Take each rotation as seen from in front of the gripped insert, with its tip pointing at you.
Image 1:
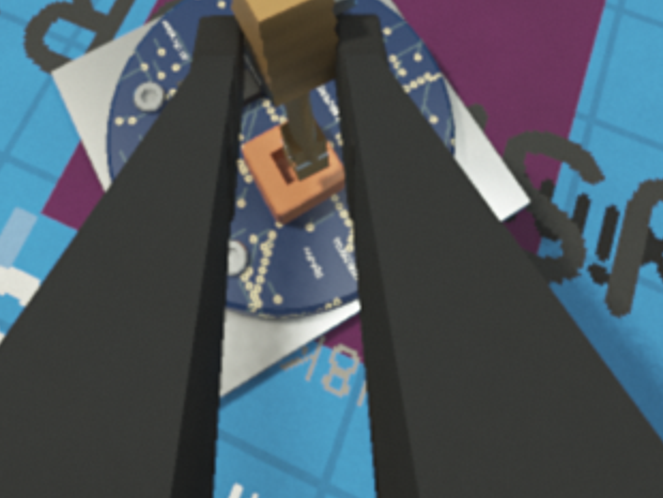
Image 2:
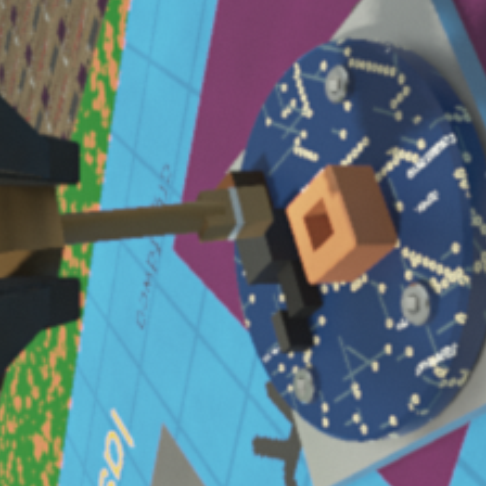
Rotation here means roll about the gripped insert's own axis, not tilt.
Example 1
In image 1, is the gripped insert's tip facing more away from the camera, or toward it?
away

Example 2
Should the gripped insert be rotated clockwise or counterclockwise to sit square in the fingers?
counterclockwise

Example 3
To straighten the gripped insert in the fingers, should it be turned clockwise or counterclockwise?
counterclockwise
